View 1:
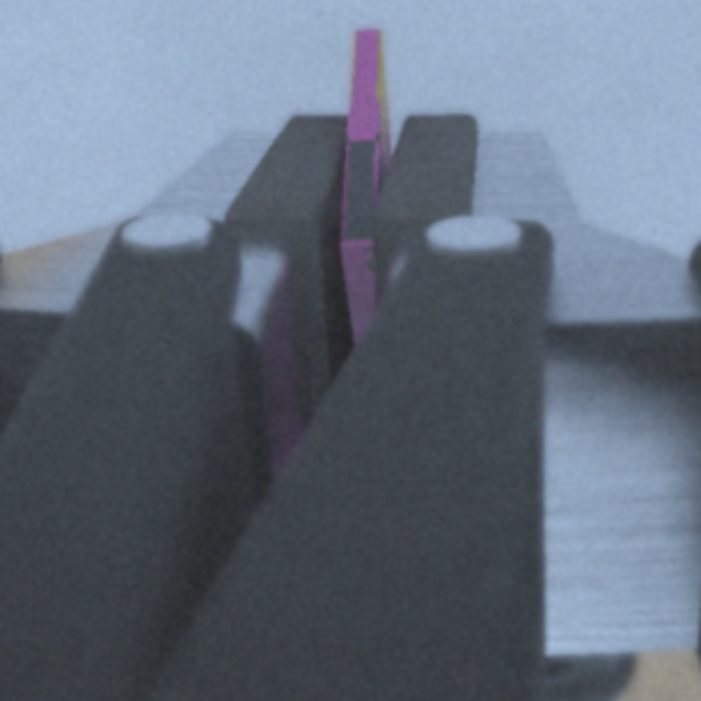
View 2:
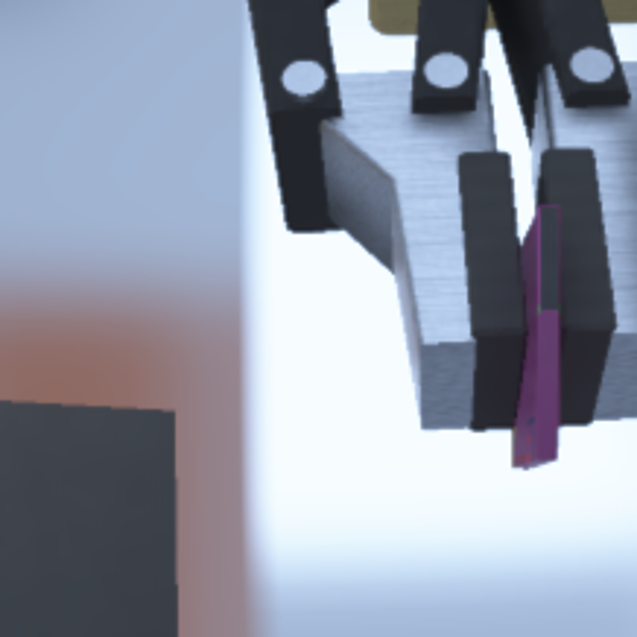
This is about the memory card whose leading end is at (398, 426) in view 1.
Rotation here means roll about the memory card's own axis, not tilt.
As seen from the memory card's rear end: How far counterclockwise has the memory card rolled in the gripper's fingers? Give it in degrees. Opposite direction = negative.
4
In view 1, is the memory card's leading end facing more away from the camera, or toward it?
away
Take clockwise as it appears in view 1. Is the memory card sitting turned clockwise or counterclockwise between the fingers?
counterclockwise
